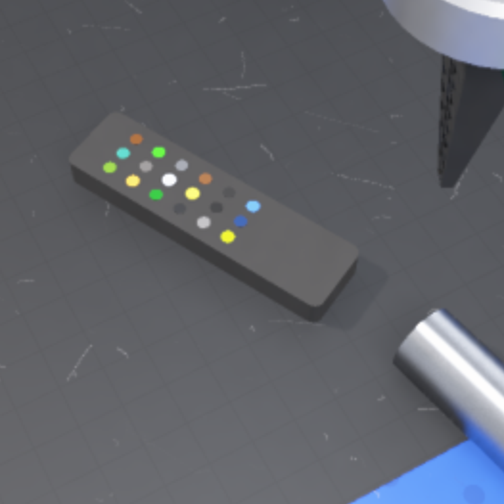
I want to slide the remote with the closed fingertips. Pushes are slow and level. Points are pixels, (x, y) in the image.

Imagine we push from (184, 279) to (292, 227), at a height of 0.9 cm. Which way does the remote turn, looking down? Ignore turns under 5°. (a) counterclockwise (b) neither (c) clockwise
a

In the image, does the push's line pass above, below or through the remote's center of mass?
Below it

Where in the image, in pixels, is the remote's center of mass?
(210, 213)

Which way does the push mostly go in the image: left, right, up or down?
right
